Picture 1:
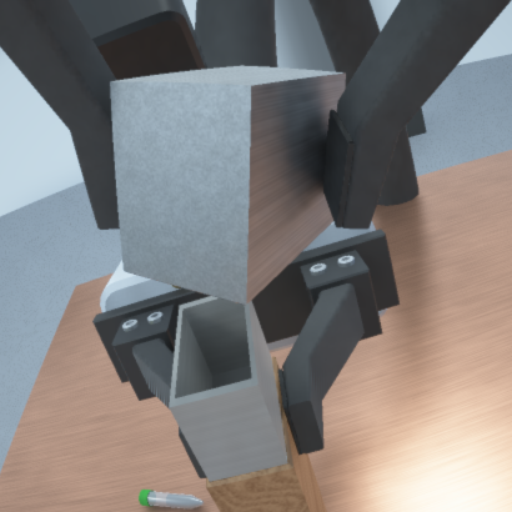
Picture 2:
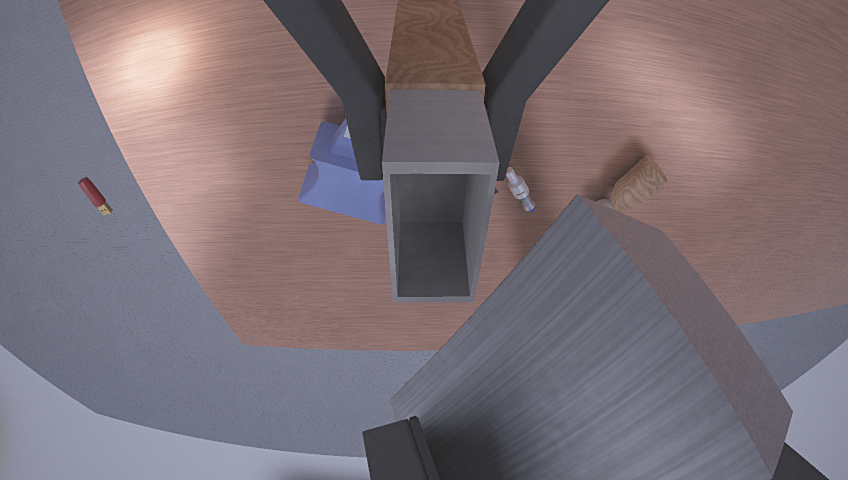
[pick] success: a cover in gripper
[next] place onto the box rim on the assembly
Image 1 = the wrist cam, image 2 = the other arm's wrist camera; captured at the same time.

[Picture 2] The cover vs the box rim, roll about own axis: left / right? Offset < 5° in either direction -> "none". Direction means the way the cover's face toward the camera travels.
right

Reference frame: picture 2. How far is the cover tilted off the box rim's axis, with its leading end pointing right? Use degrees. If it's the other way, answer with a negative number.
-18

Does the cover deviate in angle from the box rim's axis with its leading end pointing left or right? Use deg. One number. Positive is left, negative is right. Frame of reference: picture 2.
18

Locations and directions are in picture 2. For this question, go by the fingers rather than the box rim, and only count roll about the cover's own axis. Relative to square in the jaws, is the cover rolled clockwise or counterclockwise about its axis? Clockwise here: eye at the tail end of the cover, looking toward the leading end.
clockwise

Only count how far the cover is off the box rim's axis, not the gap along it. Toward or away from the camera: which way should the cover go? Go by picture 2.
Away from the camera

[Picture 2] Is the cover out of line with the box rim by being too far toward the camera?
Yes
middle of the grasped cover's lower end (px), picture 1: (242, 243)
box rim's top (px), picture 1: (212, 339)
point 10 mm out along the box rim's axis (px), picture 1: (193, 292)
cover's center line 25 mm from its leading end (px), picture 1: (244, 89)
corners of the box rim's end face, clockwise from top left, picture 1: (179, 305), (246, 285), (258, 384), (168, 407)
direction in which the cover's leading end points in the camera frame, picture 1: [0.00, 0.88, 0.48]
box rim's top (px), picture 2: (436, 245)
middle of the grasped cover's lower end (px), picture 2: (523, 322)
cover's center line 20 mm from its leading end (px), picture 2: (601, 467)
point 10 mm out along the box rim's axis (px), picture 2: (439, 302)
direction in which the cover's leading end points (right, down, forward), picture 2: [-0.32, -0.69, 0.65]
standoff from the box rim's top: 14.8 mm
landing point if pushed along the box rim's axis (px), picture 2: (507, 233)
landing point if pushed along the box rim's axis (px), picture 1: (267, 315)

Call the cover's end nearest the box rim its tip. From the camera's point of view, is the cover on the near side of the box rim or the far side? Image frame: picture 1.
The far side.

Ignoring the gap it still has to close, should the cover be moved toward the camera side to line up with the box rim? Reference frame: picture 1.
Yes
